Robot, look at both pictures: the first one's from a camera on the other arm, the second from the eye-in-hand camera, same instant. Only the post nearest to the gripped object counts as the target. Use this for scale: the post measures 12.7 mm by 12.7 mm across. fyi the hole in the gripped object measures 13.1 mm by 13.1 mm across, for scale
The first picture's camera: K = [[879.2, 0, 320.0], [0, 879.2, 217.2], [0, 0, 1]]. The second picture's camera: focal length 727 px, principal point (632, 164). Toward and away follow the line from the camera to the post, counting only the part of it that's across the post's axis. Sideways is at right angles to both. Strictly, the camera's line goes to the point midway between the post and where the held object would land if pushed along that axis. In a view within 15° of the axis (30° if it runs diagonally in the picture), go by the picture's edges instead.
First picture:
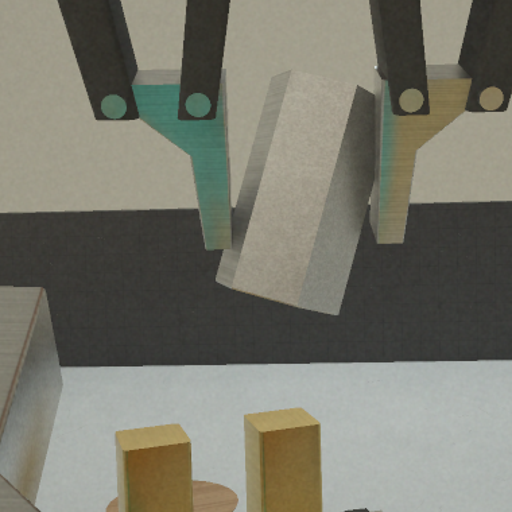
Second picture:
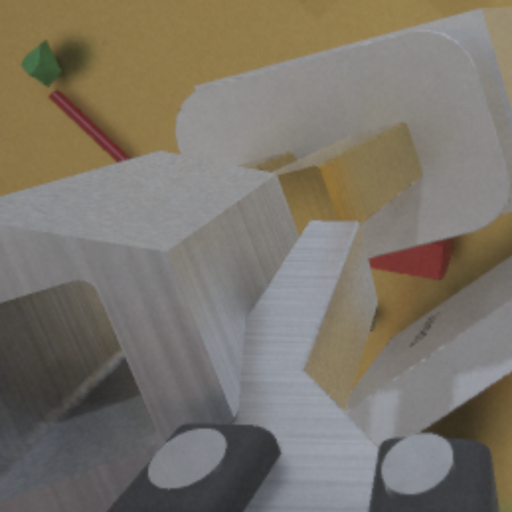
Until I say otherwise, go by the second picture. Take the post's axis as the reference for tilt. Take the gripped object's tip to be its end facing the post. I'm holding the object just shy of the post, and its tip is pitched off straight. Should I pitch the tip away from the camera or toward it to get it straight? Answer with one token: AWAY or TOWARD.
TOWARD
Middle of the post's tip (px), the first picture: (281, 419)
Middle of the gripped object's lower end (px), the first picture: (275, 298)
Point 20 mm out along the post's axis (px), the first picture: (278, 321)
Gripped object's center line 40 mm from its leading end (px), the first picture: (327, 109)
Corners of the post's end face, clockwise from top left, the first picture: (242, 414), (300, 407), (321, 423), (259, 432)
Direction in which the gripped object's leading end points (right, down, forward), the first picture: [-0.26, 0.96, -0.06]
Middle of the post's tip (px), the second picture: (294, 212)
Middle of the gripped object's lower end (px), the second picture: (200, 250)
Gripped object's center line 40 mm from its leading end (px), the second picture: (49, 374)
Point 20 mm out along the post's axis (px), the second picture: (224, 255)
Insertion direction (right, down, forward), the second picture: [0.01, -0.22, 0.98]
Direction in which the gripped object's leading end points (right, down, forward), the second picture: [-0.29, -0.11, 0.95]
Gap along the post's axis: 24.3 mm
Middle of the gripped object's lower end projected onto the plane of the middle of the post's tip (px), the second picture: (291, 199)
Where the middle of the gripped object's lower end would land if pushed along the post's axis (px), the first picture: (279, 416)

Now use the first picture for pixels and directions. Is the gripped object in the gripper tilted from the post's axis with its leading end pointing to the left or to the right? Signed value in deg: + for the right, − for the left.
-17
